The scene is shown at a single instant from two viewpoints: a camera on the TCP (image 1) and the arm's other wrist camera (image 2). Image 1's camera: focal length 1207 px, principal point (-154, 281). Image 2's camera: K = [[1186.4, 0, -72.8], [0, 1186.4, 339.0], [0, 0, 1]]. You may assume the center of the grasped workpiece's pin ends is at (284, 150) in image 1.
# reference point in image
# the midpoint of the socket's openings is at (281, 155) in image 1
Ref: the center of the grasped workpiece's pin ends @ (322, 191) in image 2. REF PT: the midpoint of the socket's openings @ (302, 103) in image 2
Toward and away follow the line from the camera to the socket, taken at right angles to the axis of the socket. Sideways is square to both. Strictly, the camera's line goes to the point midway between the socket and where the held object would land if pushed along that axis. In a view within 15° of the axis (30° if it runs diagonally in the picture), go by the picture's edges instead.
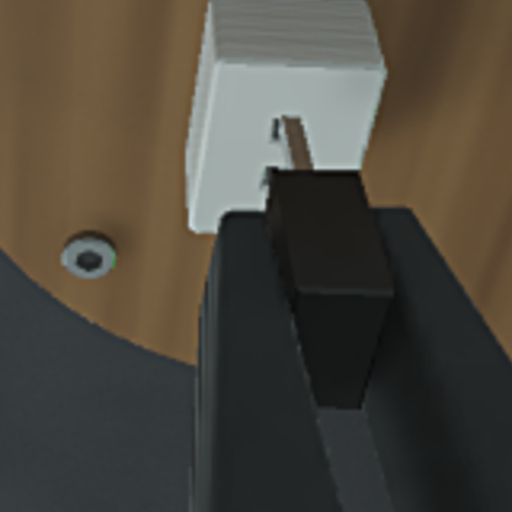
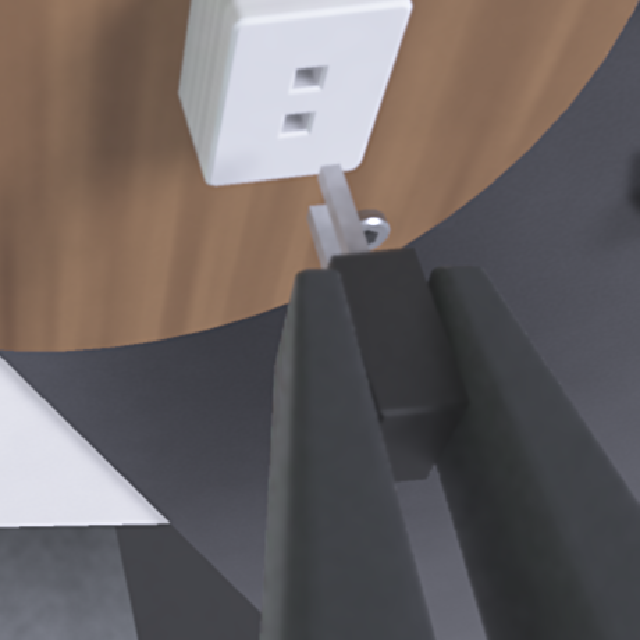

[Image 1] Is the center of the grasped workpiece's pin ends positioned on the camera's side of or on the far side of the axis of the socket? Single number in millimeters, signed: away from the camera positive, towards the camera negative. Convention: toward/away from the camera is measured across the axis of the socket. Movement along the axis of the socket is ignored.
-4.7
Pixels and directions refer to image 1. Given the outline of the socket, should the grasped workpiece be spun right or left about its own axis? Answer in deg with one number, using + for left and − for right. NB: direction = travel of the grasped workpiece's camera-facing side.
-1
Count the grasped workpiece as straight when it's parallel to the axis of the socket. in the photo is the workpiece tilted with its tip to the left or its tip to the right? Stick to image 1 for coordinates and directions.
left
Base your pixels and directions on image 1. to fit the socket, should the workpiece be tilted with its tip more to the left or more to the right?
right
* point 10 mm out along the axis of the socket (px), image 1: (292, 226)
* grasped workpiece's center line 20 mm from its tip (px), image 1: (320, 311)
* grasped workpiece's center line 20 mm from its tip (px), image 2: (389, 397)
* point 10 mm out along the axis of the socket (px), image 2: (337, 193)
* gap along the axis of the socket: 5.8 mm
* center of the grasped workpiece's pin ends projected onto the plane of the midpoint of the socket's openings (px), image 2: (303, 141)
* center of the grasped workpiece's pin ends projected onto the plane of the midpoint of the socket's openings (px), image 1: (279, 111)
